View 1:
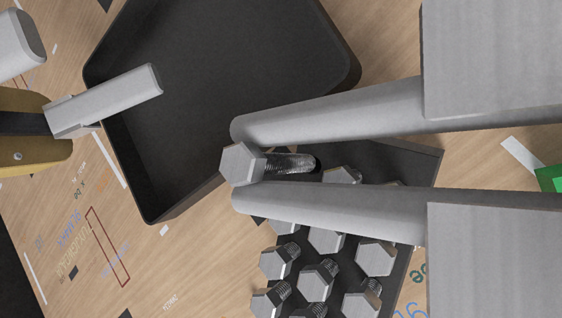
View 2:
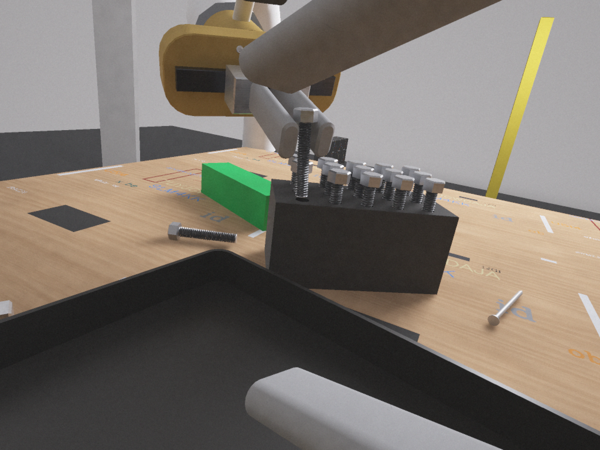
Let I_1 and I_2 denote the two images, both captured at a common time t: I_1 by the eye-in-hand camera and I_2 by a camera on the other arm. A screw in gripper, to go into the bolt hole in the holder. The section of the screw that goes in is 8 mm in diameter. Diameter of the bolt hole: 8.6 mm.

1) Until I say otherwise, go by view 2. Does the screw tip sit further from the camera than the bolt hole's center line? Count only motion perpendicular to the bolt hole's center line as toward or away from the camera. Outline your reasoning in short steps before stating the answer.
View 2: tip at [301, 196], bolt hole at [302, 199]
View 1: tip at [308, 162], bolt hole at [312, 165]
Let g be the gap along the axis, d the offset away from view 2's camera, and s the offset to the right in view 2
s ≈ -0.9 mm
In view 2 it looks 2.1 mm out along the axis: 0.96 g + 0.28 d = 2.1
In view 1 it looks 1.7 mm out along the axis: 0.41 g - 0.72 d + 0.55 s = 1.7
Solving: g = 2.6 mm, d = -1.5 mm
=> no

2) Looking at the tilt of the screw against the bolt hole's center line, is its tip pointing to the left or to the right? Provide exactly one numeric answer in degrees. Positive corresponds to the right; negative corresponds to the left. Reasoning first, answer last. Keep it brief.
Tip at [301, 196]
50 mm back along its center line: [305, 112]
If it were straight, that would be at [312, 112]
The difference has a component of 6.3 px to the left
At about 1.75 px/mm, that's 6.3 / 1.75 = 3.6 mm
Its rear end leans asin(3.6 / 50) = 4° that way, so its tip points to the right
=> 4

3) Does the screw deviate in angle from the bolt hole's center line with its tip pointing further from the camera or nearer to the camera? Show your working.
If it were straight, the screw would be seen about 74° from end-on
It's seen about 73° from end-on
Its rear end leans 74 - 73 = 1° nearer to the camera, so its tip points further from the camera
=> further

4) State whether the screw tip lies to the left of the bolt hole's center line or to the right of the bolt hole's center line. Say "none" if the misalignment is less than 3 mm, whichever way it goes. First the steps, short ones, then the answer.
Tip at [301, 196], bolt hole at [302, 199]
Gap along the axis ≈ 2.7 mm
Pushed straight in, it lands at [300, 200]
Its miss has a component of 1.4 px to the left
Scale that way ≈ 1.6 px/mm
Offset = 1.4 / 1.6 = 0.9 mm
=> none

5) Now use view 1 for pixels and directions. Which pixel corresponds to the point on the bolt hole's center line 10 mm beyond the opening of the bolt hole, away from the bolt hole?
[302, 167]

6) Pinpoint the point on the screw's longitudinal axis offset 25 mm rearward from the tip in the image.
[280, 163]

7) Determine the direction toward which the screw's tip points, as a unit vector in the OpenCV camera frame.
[0.50, 0.00, 0.87]

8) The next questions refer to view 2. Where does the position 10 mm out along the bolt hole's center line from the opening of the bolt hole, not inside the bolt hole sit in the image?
[304, 184]

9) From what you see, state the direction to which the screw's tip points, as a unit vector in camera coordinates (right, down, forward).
[-0.05, 0.93, 0.37]

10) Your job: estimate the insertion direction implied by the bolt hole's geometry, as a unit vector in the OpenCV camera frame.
[-0.12, 0.93, 0.35]

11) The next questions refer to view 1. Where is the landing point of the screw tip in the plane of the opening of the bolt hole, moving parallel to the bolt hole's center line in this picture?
[310, 162]

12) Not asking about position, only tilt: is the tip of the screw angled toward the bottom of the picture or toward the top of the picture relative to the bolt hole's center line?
down
